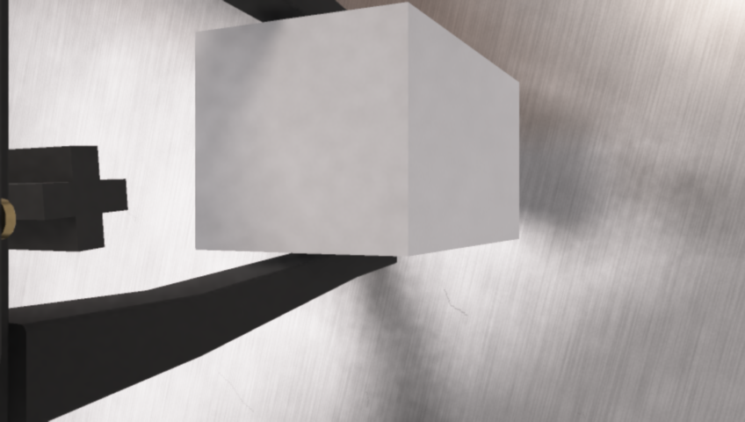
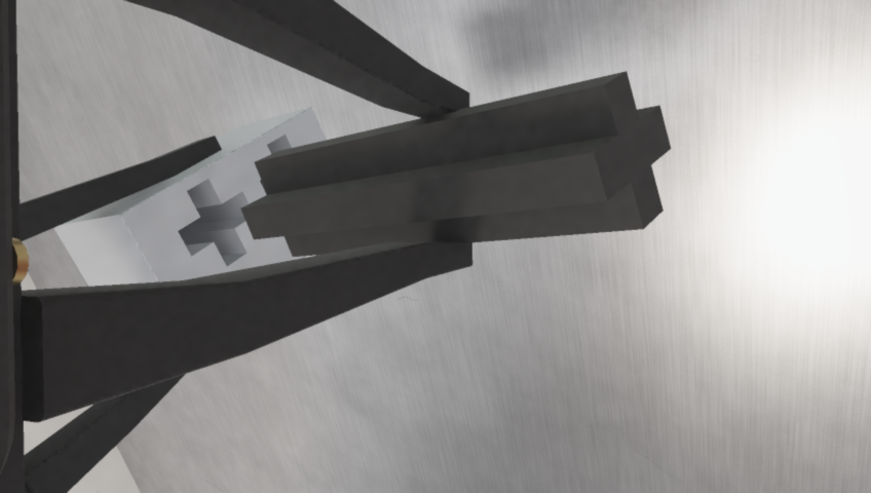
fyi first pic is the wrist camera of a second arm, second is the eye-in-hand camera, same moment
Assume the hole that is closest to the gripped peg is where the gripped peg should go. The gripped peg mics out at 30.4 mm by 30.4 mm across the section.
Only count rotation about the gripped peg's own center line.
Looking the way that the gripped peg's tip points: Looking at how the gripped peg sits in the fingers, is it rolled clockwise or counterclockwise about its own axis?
counterclockwise

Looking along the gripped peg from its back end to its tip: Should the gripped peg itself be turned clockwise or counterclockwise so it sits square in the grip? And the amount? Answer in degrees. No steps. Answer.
clockwise, 23.7°
